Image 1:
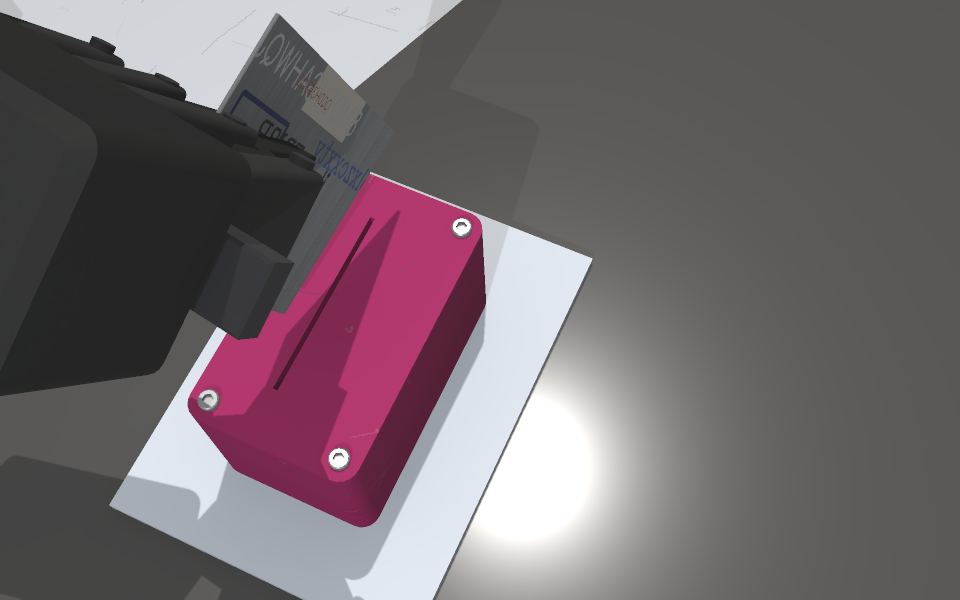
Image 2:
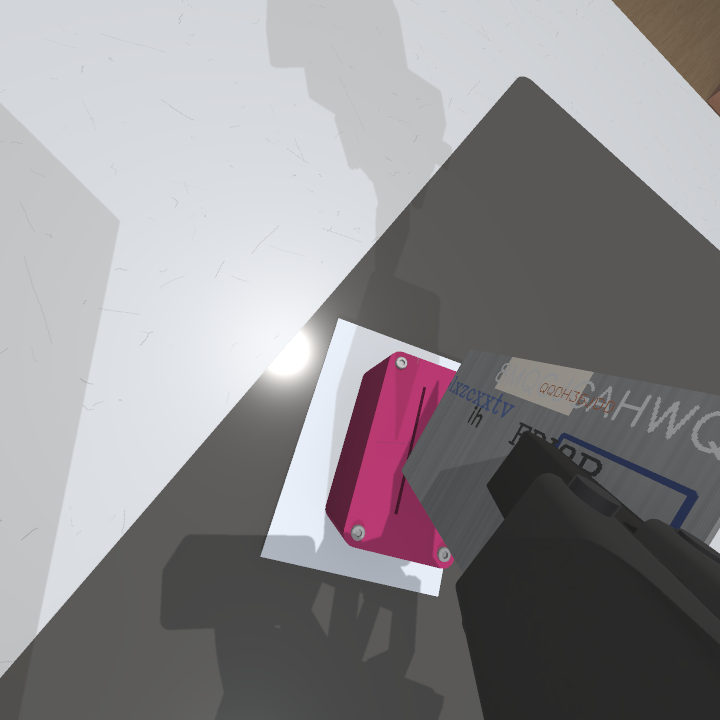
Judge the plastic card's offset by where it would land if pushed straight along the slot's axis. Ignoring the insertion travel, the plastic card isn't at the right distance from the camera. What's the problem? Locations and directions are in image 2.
It's too far from the camera.
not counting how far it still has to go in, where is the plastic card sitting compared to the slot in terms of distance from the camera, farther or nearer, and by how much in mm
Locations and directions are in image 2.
farther, 3.9 mm
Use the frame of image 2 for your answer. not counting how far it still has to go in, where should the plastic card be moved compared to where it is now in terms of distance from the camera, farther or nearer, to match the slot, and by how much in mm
nearer, 3.9 mm
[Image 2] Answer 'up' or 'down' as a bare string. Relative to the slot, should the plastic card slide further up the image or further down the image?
down
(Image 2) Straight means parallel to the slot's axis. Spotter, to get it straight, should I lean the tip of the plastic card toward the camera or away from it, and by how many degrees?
Toward the camera, 7°
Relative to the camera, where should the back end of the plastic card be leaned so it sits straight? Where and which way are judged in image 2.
Away from the camera
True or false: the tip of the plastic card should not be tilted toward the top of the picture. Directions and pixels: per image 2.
True
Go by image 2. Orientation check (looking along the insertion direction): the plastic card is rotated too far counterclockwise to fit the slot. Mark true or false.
False
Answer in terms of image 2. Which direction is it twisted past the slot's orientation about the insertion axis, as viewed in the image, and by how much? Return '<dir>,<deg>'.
clockwise,9
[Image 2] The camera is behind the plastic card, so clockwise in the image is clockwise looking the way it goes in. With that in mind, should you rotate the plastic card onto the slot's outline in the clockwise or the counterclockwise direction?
Rotate it in the counterclockwise direction.
